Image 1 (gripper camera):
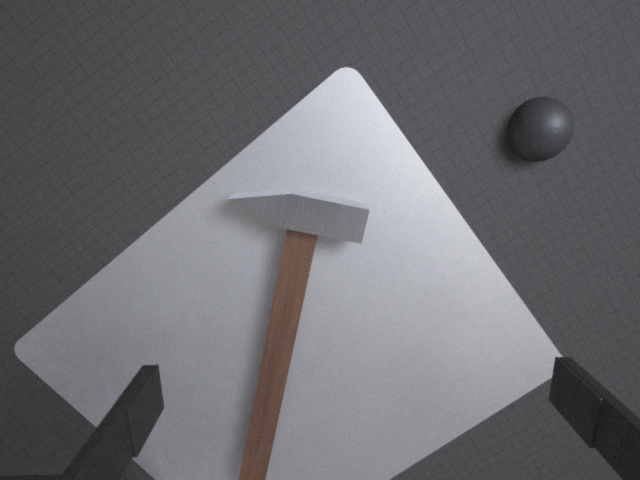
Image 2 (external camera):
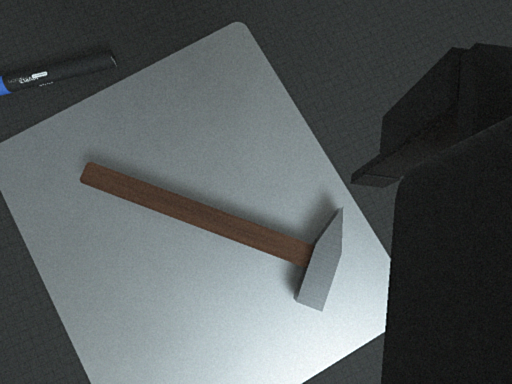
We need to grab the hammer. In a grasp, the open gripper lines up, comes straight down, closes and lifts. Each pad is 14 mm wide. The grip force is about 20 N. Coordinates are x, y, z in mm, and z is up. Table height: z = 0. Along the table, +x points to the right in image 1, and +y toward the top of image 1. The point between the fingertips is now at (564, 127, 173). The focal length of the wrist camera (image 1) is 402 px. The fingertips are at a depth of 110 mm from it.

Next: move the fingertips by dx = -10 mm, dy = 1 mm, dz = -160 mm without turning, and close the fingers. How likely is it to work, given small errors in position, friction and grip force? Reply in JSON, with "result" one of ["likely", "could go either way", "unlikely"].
{"result": "likely"}
